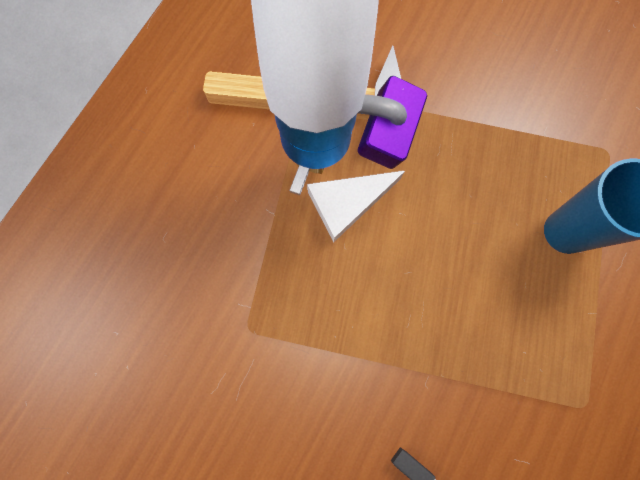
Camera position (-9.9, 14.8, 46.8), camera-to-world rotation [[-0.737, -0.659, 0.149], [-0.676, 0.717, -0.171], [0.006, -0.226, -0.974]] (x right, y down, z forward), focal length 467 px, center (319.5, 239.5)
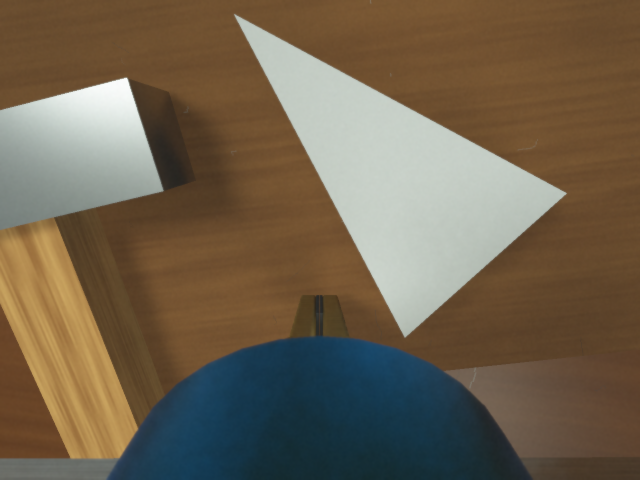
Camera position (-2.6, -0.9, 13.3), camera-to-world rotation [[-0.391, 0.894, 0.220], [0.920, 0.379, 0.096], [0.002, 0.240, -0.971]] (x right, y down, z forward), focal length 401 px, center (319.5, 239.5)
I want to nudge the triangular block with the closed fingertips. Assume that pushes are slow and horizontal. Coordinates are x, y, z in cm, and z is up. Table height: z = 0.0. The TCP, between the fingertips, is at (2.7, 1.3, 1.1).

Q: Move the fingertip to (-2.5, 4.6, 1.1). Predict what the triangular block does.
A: It slides, and turns counterclockwise by about 50° (seen from above).
